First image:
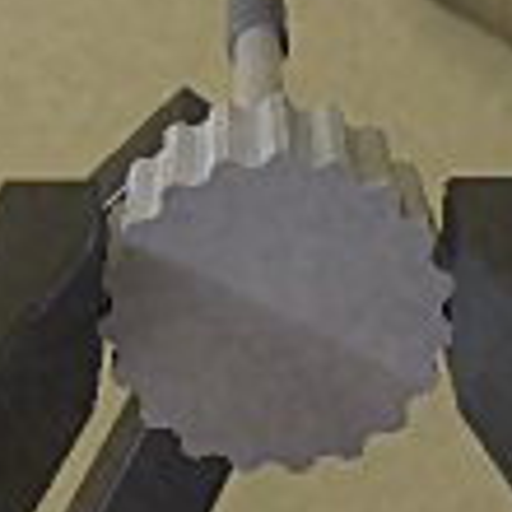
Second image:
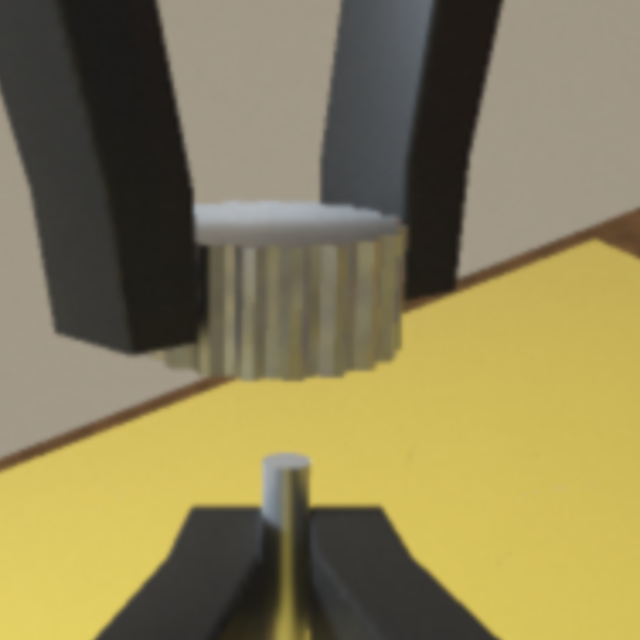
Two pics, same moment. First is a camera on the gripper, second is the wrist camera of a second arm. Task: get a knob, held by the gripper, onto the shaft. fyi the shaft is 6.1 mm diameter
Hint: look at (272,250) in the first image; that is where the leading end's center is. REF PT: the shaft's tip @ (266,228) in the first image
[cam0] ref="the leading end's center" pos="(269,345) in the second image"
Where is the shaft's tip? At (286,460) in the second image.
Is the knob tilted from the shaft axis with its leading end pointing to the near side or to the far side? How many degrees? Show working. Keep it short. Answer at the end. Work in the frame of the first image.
If it were straight, the knob would be seen about 23° from end-on
It's seen about 24° from end-on
Its back end leans 24 - 23 = 1° to the far side, so its leading end points to the near side
=> 1° to the near side
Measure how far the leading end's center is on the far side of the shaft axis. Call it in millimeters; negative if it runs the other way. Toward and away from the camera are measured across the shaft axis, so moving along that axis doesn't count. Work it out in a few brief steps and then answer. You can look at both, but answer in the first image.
The first image: leading end at (272,250), shaft at (266,228)
The second image: leading end at (269,345), shaft at (286,460)
Let g be the gap along the axis, d the offset away from the first image's camera, and s the offset to the right in the first image
s ≈ 0.4 mm
In the first image it looks 2.1 mm out along the axis: 0.38 g + 0.93 d = 2.1
In the second image it looks 14.3 mm out along the axis: 0.95 g - 0.24 d + 0.22 s = 14.3
Solving: g = 14.1 mm, d = -3.5 mm
=> -3.5
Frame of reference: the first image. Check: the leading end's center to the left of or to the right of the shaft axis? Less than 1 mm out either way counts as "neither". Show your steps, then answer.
Leading end at (272,250), shaft at (266,228)
Gap along the axis ≈ 14.1 mm
Pushed straight on, it lands at (269,197)
Its miss has a component of 4.2 px right
Scale that way ≈ 9.61 px/mm
Offset = 4.2 / 9.61 = 0.4 mm
=> neither
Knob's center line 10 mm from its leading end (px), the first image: (275,294)
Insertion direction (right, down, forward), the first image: [0.04, -0.36, 0.93]
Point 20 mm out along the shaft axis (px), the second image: (286,303)
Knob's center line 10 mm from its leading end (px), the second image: (271,264)
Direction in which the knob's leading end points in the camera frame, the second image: [-0.01, 0.93, 0.36]
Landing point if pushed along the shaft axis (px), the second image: (270,453)
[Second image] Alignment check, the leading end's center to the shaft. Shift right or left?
Right
